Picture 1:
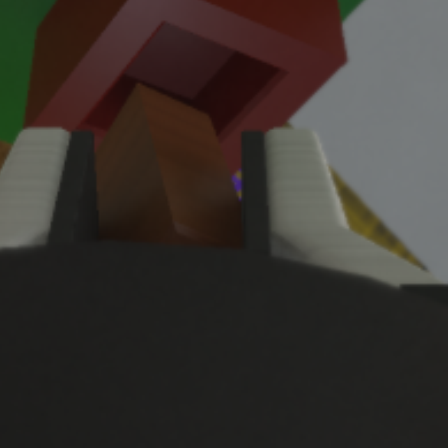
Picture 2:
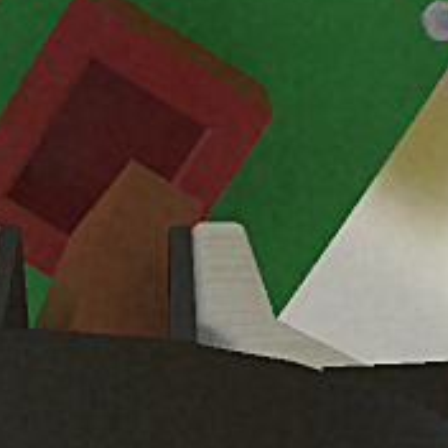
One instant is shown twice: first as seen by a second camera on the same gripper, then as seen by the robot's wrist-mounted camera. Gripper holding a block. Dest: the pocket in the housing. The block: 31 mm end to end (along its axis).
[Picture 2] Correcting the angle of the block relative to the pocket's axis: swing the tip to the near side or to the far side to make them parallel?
far side
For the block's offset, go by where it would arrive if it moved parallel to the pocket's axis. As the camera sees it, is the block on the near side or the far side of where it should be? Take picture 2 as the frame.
the far side
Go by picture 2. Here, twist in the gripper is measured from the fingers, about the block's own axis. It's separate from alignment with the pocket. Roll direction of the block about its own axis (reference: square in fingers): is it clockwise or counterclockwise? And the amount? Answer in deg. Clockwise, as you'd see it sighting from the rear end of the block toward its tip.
32° clockwise
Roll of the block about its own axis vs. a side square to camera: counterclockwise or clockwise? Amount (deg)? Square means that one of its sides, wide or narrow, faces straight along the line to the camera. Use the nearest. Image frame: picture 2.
17° clockwise
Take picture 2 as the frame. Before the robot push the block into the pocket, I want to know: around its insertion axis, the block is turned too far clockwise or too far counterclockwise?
Too far clockwise
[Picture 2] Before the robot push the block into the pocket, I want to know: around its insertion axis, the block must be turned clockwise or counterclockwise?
Counterclockwise
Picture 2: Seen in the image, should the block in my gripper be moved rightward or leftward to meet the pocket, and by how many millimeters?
Leftward, 6 mm
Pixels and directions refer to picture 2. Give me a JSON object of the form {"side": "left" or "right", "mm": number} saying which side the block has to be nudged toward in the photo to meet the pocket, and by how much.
{"side": "left", "mm": 6}
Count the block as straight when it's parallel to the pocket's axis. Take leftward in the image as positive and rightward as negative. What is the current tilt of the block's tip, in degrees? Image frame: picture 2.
-5°
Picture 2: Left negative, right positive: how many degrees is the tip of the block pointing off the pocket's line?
5°
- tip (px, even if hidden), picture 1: x=141, y=146
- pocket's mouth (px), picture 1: x=180, y=100
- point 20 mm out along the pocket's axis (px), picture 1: x=180, y=225
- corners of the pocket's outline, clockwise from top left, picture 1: x=165, y=26, x=281, y=73, x=193, y=165, x=82, y=127
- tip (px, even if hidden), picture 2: x=136, y=216
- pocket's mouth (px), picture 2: x=104, y=164
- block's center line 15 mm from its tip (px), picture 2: x=110, y=295
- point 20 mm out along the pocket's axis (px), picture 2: x=91, y=209
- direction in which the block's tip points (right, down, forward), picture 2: [0.20, -0.47, 0.86]
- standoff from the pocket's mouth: 11 mm
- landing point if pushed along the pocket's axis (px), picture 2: x=140, y=192
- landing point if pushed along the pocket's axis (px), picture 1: x=143, y=82
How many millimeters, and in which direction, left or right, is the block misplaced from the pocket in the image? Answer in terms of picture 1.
5 mm, left
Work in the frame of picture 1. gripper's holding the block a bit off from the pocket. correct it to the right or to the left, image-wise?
to the right
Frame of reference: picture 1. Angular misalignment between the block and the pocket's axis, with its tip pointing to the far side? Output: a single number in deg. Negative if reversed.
21
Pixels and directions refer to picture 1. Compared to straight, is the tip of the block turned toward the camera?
No
